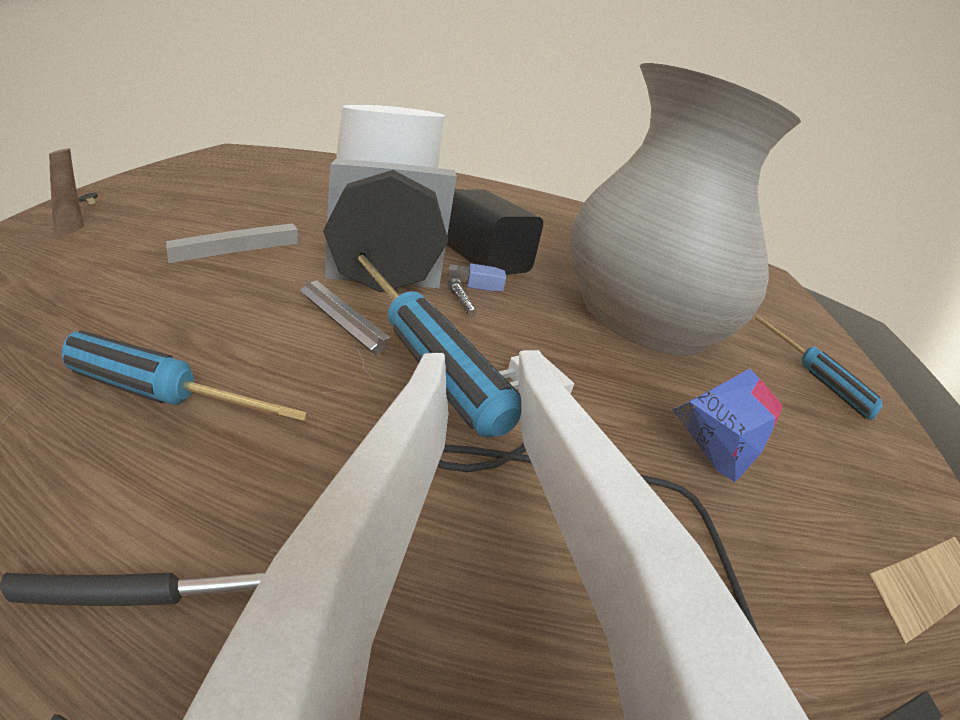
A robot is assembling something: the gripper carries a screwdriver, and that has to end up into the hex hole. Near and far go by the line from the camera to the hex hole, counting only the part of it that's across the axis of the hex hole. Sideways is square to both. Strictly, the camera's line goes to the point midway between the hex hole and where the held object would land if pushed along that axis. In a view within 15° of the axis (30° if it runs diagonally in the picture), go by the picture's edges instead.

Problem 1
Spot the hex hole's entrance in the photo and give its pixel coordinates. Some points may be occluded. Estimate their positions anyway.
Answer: [362, 256]
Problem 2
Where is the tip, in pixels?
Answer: [361, 257]
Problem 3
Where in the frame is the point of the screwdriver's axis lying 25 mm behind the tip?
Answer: [380, 279]
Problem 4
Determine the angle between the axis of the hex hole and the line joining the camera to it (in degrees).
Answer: 23
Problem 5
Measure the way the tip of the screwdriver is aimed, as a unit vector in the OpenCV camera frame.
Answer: [-0.53, -0.55, 0.64]
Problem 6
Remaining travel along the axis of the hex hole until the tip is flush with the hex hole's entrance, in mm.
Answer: 15 mm
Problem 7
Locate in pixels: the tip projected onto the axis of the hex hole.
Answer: [359, 267]
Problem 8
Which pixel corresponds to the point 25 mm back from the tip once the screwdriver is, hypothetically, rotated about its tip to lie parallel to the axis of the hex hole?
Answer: [354, 279]
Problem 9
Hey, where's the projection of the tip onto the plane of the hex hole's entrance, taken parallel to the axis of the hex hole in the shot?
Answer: [364, 247]
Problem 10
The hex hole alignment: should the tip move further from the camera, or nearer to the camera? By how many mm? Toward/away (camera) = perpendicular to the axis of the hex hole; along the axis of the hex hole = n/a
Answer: 5 mm further
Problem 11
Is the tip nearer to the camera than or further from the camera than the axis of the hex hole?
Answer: Nearer
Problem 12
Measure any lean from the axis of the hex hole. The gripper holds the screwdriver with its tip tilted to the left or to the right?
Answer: The tip is tilted to the left.
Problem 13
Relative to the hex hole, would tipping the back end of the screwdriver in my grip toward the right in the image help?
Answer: No
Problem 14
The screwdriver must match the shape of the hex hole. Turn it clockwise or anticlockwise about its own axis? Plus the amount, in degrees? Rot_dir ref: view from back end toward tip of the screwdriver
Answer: Unclear from this view: probably between 20 deg clockwise and 17 deg anticlockwise. A closer look or another angle would help.
